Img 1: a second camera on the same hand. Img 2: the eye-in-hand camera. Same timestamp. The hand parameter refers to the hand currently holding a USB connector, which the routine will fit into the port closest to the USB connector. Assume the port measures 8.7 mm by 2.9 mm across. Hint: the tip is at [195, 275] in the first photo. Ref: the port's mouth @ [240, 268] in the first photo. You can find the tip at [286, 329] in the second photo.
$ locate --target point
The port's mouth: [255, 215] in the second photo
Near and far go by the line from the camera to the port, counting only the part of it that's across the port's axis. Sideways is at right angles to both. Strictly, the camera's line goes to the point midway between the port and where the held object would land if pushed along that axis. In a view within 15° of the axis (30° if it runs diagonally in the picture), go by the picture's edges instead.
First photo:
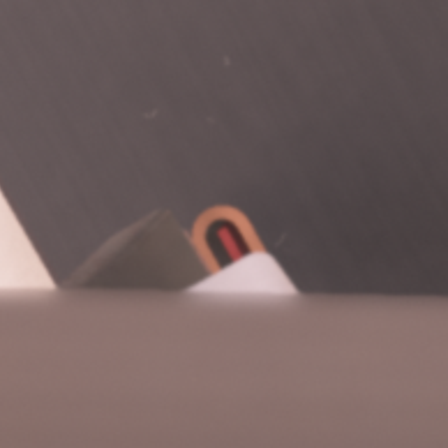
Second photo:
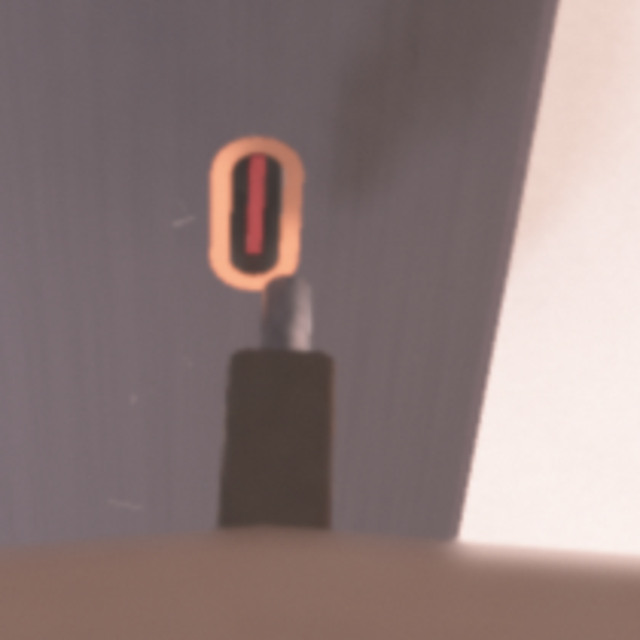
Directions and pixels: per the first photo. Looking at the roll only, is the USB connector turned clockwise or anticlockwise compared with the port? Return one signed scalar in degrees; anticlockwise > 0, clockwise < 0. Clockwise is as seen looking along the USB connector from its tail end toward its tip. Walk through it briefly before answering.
Across its tip, its midline runs from [166, 228] to [224, 322]
Matched to the port, that would run from [168, 227] to [222, 323]
So it's rolled about 2° anticlockwise
Answer: 2
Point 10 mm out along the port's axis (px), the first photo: [222, 300]
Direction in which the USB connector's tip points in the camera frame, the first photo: [0.16, -0.23, 0.96]
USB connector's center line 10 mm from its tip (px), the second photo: [279, 473]
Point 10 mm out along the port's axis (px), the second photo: [254, 346]
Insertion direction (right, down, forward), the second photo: [0.00, -0.78, 0.63]
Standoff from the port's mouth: 6.6 mm
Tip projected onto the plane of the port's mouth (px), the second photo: [286, 245]
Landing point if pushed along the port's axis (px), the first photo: [209, 256]
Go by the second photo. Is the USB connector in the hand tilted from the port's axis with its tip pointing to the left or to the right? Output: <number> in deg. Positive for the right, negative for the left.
2
